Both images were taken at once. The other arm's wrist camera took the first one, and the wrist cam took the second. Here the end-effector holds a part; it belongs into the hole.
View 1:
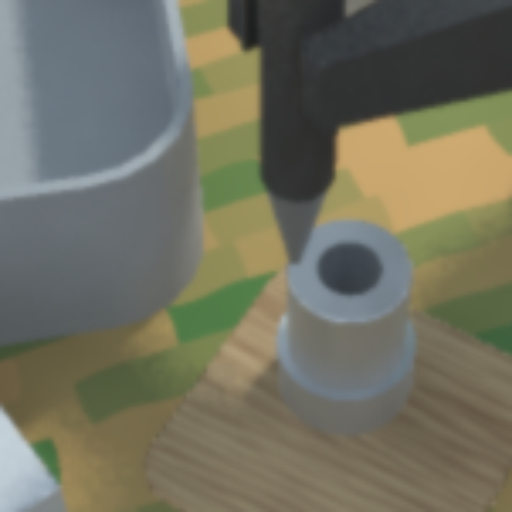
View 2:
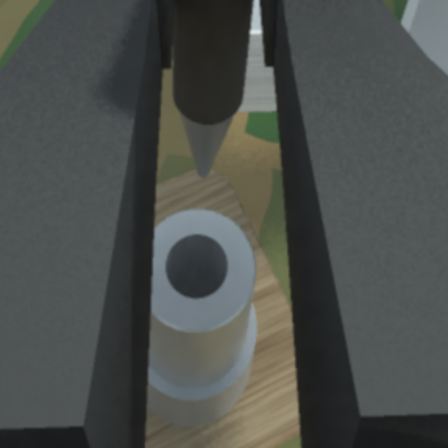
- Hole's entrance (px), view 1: x=349, y=268
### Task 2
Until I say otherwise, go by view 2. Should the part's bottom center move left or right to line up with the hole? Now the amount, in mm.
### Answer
0 mm
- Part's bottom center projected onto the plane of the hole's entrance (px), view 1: x=295, y=297
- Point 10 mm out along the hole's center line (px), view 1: x=351, y=236
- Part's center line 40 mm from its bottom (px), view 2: x=211, y=30
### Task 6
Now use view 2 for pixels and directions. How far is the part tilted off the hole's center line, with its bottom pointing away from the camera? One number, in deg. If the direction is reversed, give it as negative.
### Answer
1
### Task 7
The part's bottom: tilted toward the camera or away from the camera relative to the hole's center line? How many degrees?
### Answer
Away, 1°
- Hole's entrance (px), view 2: x=196, y=265
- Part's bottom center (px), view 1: x=294, y=259
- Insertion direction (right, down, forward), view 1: [0.05, 0.60, 0.80]
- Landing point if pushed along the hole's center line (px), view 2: x=201, y=206
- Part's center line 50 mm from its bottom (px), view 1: x=300, y=61
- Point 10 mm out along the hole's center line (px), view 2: x=198, y=237
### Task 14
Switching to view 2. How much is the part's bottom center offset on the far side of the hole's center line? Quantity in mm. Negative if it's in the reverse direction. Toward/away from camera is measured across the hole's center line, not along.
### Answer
12
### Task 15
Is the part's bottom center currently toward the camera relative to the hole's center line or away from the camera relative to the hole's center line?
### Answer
Away
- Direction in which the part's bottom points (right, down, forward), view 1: [0.03, 0.61, 0.79]
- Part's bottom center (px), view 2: x=203, y=172
